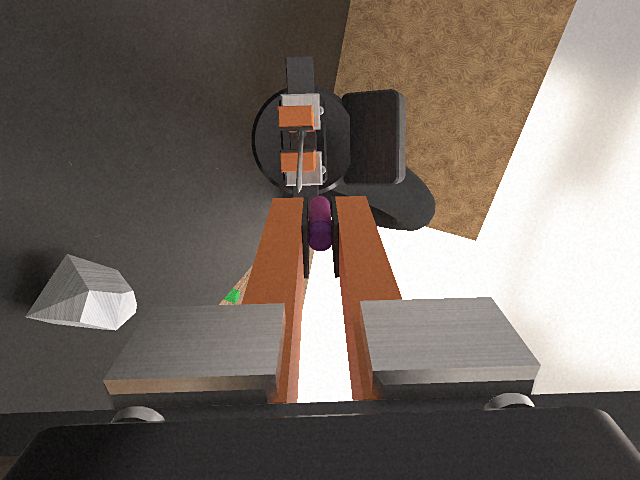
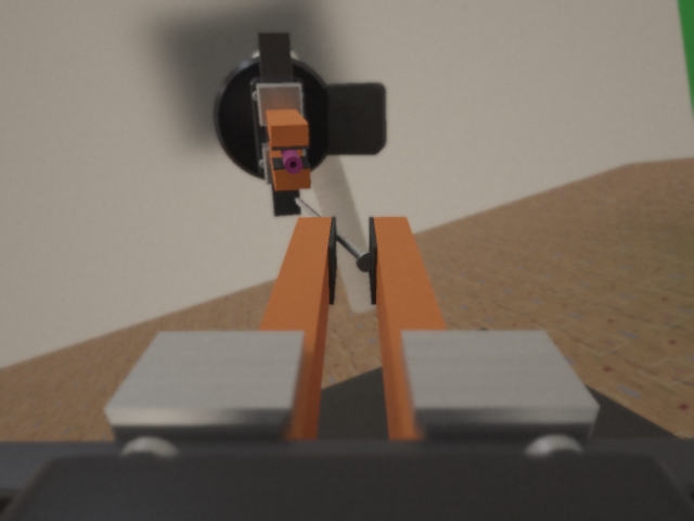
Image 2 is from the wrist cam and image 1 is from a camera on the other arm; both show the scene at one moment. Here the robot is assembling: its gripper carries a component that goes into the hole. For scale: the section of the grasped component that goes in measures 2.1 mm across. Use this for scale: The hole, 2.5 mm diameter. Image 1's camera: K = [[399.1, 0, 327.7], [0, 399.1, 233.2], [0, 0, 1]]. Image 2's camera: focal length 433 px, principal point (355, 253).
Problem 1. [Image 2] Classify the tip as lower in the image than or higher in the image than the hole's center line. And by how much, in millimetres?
Lower, 7.0 mm
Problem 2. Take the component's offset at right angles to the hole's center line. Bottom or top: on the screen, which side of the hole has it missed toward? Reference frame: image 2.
bottom
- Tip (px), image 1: (298, 192)
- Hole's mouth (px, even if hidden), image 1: (319, 205)
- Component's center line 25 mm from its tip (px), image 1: (300, 159)
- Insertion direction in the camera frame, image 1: [0.03, 0.41, -0.91]
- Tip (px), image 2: (296, 198)
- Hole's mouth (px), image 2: (293, 165)
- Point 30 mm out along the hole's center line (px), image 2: (301, 187)
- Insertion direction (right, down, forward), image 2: [-0.21, -0.39, 0.89]
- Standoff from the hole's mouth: 16.4 mm
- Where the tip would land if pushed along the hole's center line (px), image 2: (292, 185)
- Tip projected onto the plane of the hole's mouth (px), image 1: (296, 209)
